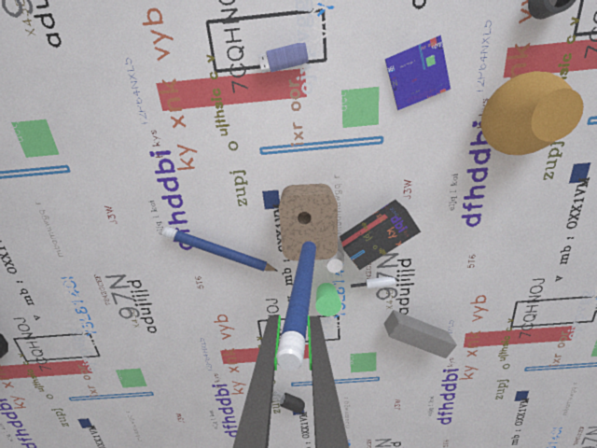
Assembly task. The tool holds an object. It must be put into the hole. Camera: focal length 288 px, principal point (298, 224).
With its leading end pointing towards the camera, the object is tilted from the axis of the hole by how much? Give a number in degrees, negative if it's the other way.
-1
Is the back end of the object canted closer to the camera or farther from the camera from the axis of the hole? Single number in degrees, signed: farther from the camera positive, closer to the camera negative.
-1
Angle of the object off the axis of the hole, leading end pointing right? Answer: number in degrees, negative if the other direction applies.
+6
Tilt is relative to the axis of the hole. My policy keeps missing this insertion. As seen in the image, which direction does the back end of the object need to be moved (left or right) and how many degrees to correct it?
Right, 6 degrees
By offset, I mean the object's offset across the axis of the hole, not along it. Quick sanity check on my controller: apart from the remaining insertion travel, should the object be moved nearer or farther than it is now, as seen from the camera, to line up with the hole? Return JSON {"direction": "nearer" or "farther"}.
{"direction": "nearer"}
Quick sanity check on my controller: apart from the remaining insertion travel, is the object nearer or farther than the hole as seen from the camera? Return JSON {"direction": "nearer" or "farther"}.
{"direction": "farther"}
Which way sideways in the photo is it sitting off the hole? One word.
right
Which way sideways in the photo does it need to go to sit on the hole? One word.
left
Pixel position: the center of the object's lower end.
(310, 240)
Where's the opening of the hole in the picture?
(304, 218)
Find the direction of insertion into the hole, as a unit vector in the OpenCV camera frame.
[0.00, -0.36, 0.93]
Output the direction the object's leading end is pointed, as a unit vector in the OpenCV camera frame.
[0.11, -0.34, 0.93]
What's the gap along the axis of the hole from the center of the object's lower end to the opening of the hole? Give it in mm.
Unclear at this size: roughly 5 to 32 mm. A closer look would settle it.
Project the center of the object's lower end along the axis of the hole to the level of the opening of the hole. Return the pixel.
(309, 228)
